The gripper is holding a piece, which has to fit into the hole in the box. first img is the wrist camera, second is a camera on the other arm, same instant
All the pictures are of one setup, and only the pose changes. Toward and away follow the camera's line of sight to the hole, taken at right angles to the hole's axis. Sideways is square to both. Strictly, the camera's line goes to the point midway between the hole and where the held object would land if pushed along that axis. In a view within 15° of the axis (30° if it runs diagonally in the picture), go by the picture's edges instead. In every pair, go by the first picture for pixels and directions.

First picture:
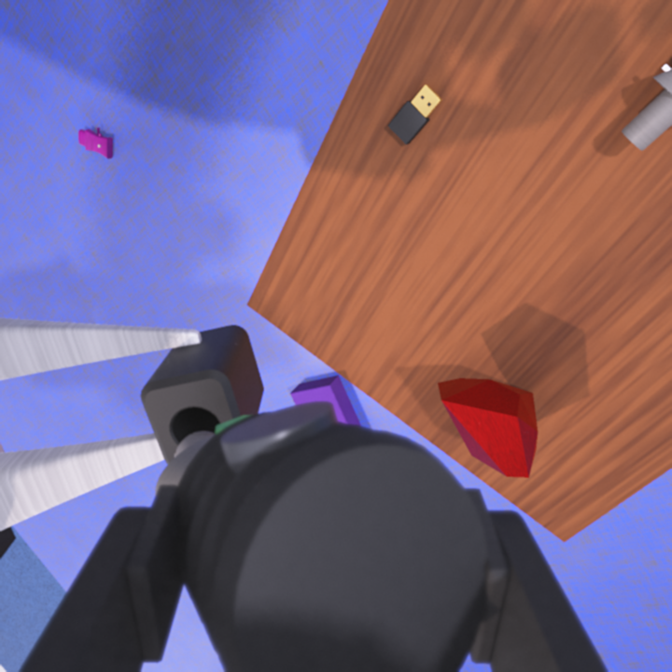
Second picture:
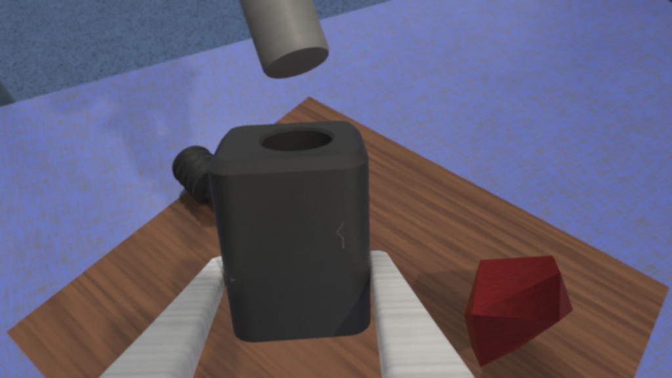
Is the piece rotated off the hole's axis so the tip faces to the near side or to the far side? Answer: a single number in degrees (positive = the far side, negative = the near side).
+31
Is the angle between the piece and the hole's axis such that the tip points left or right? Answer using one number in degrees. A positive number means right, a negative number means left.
-13
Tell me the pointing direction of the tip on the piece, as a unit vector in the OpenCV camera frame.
[-0.43, 0.05, 0.90]

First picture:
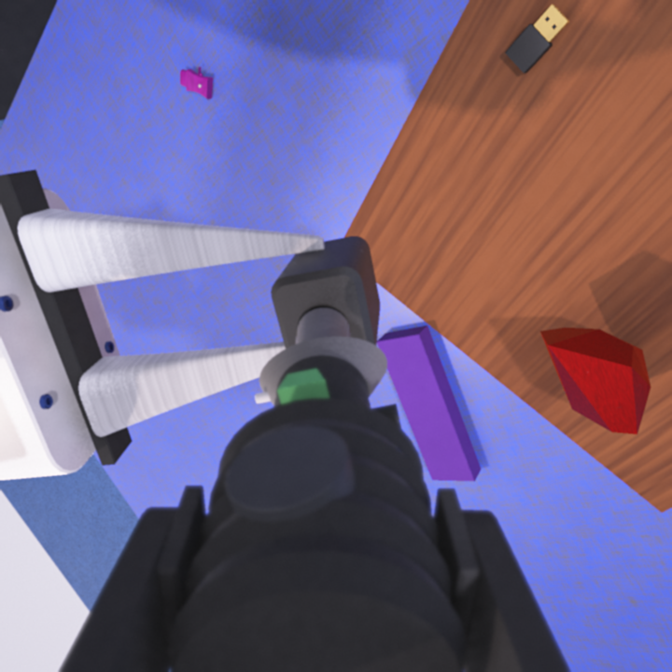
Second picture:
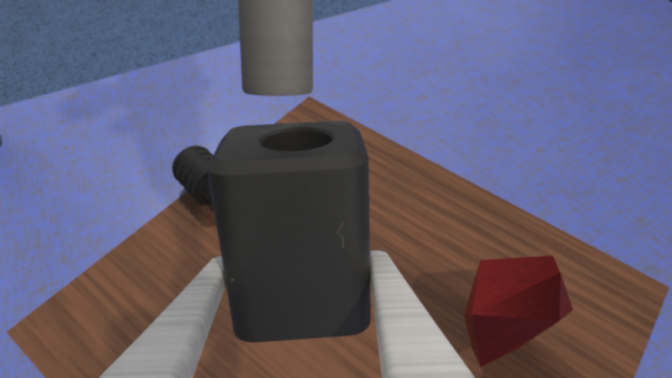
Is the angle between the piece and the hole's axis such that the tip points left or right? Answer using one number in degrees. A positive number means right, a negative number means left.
-7
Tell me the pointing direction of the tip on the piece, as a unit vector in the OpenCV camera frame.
[-0.01, -0.42, 0.91]

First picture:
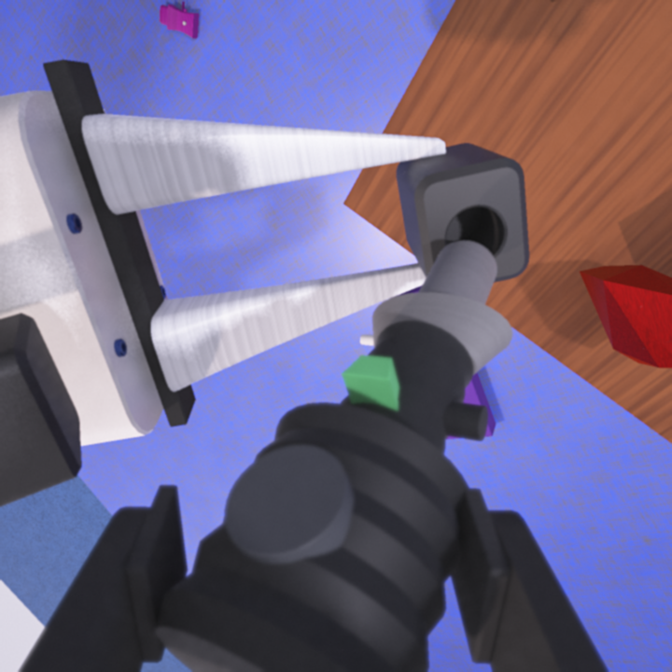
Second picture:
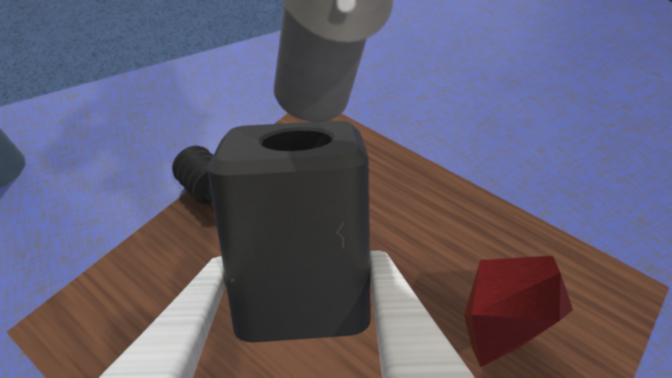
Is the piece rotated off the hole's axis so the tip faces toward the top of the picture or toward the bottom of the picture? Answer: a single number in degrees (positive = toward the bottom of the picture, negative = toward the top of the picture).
-18
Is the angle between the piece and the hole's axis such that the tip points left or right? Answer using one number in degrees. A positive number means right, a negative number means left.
+25
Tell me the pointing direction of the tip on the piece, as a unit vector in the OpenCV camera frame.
[0.42, -0.64, 0.65]
